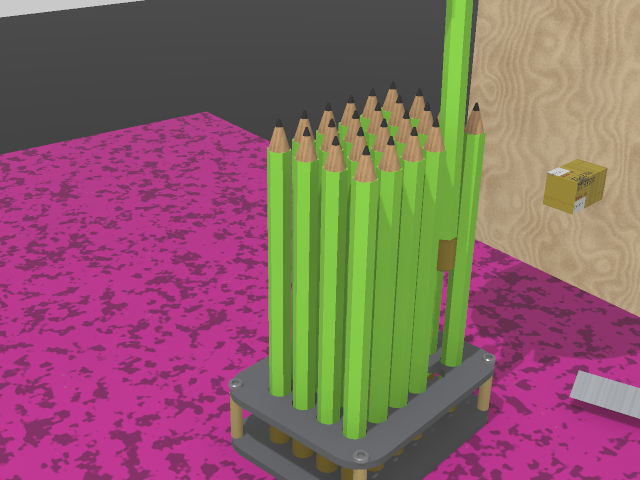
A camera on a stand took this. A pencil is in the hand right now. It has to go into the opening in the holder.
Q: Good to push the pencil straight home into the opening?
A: Yes. It's lined up and straight, so push it straight in.
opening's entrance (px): x=433, y=373
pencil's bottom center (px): x=443, y=267
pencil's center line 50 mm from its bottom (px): x=450, y=146
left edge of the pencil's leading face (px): x=434, y=266
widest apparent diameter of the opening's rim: 23 px
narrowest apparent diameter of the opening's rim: 13 px
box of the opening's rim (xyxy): [422, 366, 445, 379]
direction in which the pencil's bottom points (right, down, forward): [0.00, 0.90, 0.44]
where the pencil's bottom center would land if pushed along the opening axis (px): x=433, y=373
